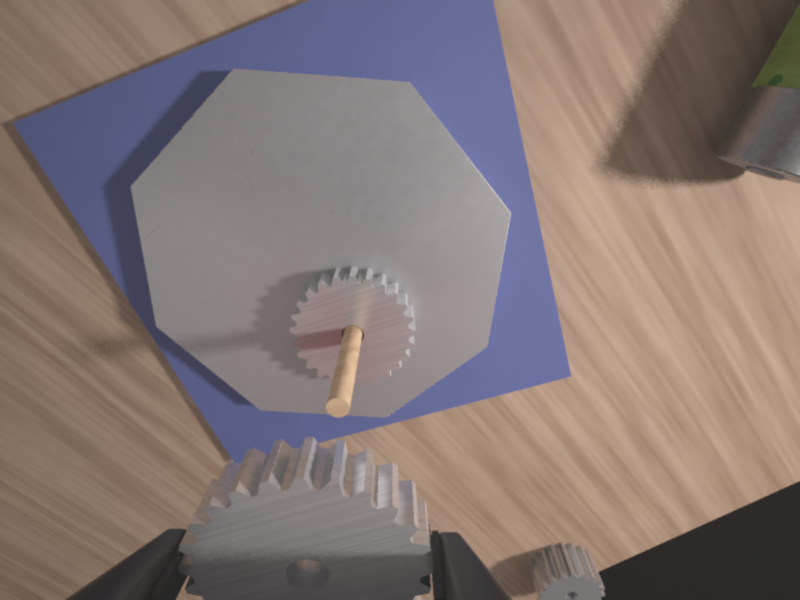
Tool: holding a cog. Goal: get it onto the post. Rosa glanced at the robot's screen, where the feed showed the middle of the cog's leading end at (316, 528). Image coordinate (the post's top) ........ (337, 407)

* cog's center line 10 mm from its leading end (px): (307, 574)
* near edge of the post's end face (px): (339, 398)
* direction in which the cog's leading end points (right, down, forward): [-0.02, -0.39, 0.92]
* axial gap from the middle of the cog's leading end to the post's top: 39.0 mm
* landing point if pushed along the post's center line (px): (339, 408)

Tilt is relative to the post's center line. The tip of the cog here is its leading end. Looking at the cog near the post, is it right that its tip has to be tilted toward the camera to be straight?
Yes

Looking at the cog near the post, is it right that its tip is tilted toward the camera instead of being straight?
No
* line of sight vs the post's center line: 39°
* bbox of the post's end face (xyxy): [326, 398, 349, 417]
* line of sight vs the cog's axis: 50°
